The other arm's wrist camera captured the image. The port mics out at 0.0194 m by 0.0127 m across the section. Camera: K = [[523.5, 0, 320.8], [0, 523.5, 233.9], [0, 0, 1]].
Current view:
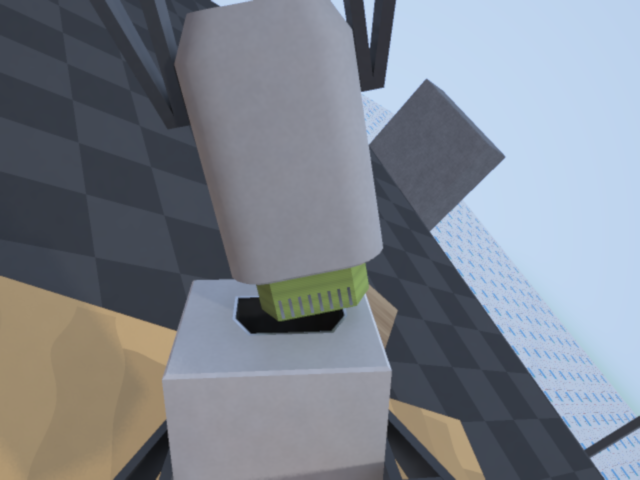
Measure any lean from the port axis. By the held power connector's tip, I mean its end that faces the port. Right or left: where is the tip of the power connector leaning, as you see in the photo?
right

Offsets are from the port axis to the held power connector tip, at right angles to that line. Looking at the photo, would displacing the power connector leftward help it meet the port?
Yes

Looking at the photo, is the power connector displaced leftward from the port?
No

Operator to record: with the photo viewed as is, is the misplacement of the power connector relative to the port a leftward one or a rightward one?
Rightward
